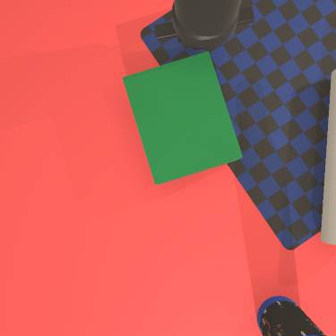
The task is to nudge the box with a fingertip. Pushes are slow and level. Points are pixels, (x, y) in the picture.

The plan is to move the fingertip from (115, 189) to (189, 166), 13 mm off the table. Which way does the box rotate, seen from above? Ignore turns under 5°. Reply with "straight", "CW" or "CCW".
CCW
